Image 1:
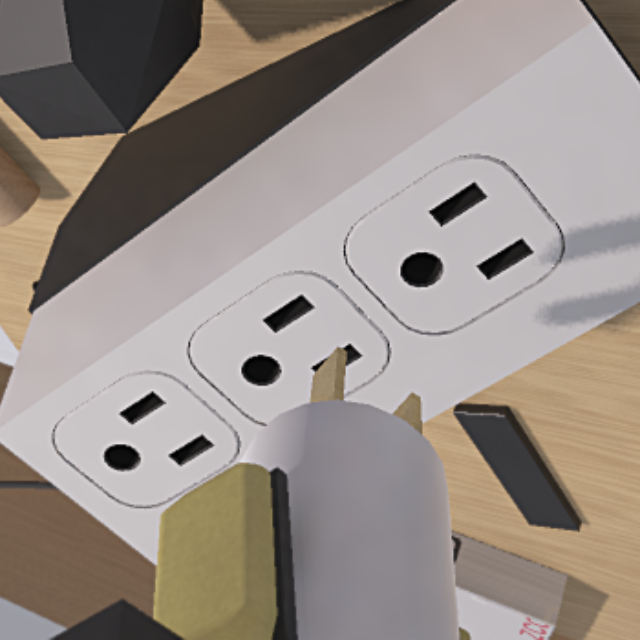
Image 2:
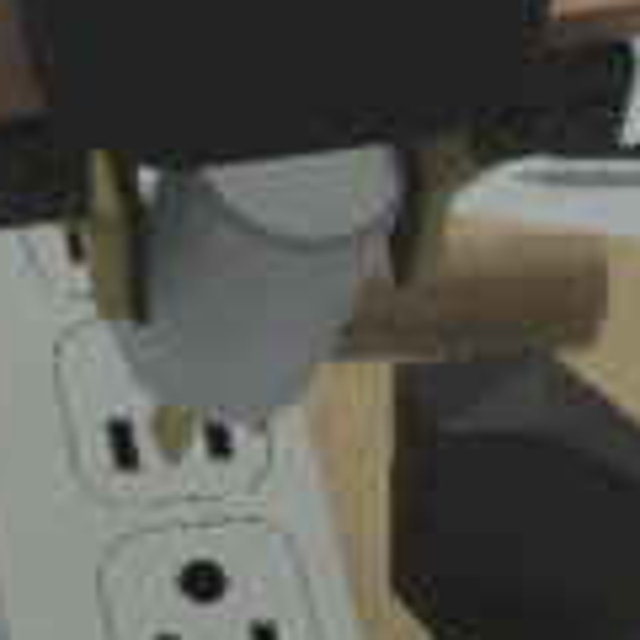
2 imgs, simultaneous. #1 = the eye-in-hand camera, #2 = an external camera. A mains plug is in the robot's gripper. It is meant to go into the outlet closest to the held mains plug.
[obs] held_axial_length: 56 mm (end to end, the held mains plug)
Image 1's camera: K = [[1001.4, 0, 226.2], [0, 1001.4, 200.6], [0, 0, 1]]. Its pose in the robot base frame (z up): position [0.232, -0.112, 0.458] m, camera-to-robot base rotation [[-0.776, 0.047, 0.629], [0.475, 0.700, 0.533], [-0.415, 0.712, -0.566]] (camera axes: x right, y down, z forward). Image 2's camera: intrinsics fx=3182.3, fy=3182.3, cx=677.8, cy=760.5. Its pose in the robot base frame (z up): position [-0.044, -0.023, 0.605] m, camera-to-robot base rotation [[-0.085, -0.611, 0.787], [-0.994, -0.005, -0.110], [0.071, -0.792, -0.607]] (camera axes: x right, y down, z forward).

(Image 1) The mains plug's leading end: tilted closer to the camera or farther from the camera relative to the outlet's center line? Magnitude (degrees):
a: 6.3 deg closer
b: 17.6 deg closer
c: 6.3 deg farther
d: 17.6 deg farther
c
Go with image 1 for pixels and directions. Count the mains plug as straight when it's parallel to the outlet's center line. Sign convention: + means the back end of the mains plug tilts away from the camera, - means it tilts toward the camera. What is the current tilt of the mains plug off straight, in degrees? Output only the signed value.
-6.3
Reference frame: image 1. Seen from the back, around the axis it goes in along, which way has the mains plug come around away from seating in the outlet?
Counterclockwise
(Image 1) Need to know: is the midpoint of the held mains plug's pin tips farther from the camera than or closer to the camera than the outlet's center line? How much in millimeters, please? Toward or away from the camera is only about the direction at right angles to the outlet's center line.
5.5 mm closer
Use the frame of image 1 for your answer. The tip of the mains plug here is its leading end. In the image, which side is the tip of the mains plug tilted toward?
Right
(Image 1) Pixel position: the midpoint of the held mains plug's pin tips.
(346, 408)
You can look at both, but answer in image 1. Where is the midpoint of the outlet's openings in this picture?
(288, 353)
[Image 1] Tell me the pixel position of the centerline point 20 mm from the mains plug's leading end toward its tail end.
(340, 502)
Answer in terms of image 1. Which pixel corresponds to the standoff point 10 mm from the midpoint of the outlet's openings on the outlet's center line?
(288, 394)
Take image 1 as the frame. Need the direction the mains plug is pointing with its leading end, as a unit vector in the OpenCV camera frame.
[0.15, -0.42, 0.90]
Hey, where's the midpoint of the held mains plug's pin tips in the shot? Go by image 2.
(185, 400)
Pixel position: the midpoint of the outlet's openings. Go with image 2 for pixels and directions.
(162, 406)
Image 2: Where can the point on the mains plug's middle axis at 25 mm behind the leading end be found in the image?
(231, 294)
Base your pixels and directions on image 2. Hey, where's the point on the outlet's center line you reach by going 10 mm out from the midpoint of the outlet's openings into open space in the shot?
(168, 368)
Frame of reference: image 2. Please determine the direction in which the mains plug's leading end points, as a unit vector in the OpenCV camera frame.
[-0.35, 0.42, 0.84]
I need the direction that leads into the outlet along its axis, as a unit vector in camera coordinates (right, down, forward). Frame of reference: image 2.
[-0.22, 0.40, 0.89]
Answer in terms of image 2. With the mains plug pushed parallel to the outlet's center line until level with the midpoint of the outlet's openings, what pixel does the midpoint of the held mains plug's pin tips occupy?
(172, 472)
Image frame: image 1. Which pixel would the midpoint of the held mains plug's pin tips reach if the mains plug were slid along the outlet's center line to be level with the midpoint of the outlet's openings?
(339, 325)
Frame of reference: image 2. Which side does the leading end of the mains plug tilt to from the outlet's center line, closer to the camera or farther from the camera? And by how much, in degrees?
3.0 deg closer
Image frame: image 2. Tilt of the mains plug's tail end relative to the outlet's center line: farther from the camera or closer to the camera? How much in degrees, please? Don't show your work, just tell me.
3.0 deg farther
